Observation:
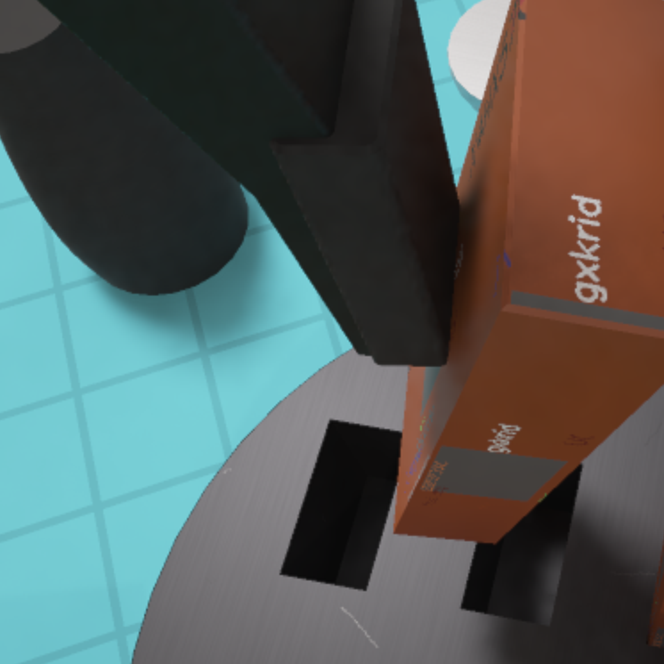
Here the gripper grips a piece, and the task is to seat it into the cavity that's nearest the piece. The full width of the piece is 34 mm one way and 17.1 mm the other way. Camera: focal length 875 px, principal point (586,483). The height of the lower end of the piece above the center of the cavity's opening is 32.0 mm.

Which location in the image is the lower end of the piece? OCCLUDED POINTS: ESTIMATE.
(451,443)
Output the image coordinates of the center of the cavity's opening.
(523,534)
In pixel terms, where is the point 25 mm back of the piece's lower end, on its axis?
(479,392)
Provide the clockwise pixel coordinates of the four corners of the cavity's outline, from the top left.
(499,448), (583,463), (549,626), (459,609)
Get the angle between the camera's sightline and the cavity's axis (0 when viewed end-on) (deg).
17.7
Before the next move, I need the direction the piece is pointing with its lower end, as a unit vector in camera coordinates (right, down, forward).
[-0.30, 0.26, 0.92]
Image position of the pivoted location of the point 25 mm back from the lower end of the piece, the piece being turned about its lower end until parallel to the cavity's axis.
(426,376)
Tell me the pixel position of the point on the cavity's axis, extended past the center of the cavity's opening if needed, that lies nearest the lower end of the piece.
(510,478)
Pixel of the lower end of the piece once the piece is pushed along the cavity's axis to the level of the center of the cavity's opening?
(474,503)
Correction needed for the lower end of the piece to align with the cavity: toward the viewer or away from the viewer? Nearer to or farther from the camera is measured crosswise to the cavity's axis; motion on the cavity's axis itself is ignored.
toward
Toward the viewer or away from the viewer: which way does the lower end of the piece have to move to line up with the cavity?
toward
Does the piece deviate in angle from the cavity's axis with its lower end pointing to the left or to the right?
left
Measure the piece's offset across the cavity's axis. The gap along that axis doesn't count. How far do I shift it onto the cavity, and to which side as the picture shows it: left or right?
8 mm to the right
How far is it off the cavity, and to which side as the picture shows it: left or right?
8 mm to the left
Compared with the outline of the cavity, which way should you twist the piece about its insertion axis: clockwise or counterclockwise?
Twist it clockwise.
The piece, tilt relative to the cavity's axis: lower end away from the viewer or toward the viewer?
away
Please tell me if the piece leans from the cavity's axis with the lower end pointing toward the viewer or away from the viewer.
away
